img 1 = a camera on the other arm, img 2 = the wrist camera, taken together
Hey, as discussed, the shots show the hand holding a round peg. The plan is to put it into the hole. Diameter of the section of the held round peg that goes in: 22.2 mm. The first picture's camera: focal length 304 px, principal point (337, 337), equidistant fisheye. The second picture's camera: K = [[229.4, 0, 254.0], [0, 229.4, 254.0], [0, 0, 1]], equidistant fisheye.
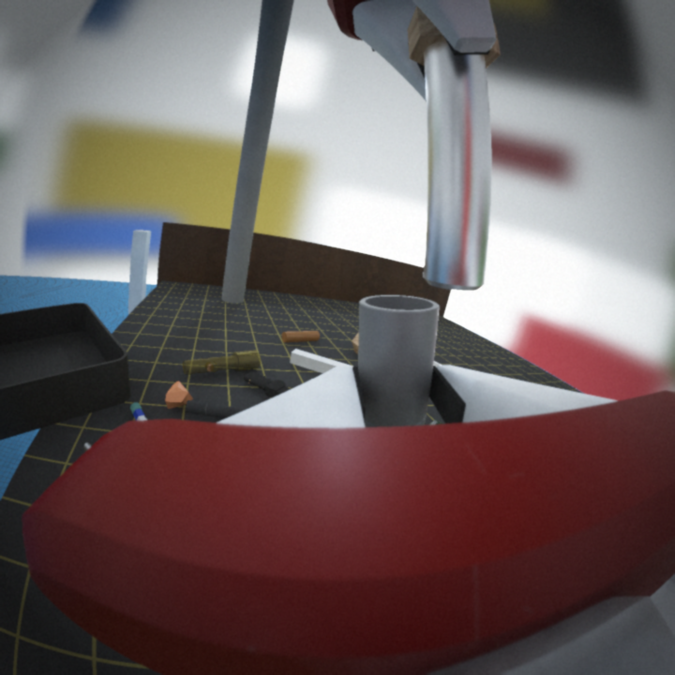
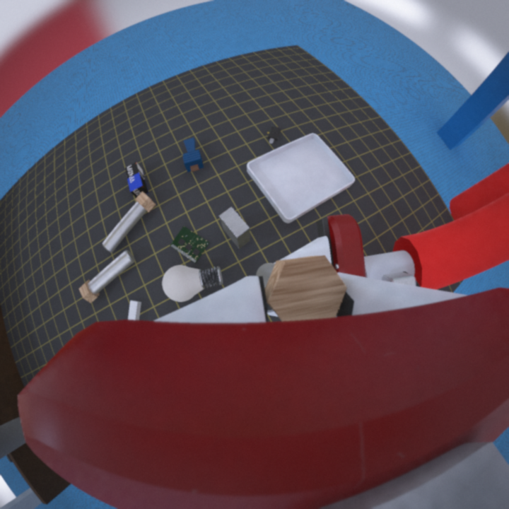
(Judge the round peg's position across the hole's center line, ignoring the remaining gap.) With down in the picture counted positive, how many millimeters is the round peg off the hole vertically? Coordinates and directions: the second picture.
-19.2 mm
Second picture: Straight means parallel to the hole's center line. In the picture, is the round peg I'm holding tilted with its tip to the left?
Yes
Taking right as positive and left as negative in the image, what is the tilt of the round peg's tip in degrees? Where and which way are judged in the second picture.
-2°
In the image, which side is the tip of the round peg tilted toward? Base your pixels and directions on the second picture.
Left
